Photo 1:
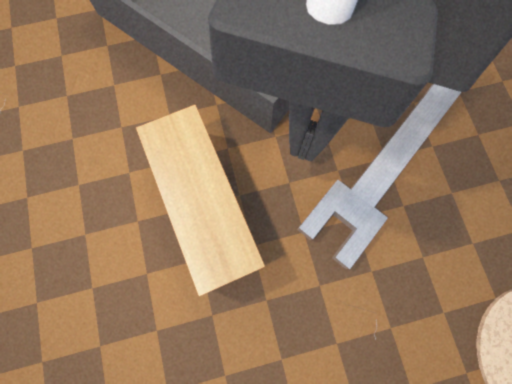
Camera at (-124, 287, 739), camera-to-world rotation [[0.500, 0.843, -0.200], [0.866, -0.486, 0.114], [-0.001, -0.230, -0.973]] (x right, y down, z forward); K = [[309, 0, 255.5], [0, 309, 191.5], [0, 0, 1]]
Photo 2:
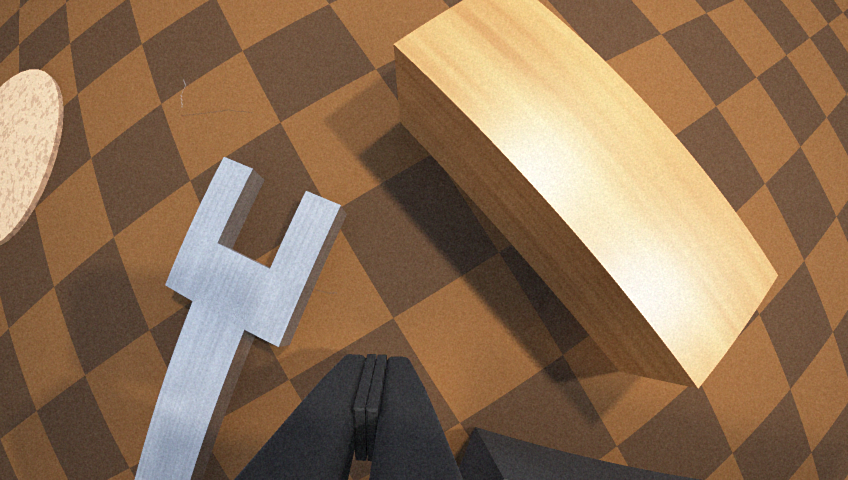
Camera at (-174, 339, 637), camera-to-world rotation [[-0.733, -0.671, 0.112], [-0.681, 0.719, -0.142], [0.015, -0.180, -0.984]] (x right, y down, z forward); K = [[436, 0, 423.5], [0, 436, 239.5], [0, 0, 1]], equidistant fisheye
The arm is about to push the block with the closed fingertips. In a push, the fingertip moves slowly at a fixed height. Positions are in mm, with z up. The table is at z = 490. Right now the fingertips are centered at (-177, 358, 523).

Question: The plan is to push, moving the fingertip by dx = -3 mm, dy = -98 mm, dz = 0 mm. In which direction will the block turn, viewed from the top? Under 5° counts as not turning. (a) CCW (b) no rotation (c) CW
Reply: c

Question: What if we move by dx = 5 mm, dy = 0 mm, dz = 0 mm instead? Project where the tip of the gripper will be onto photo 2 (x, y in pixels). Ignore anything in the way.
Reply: (362, 364)
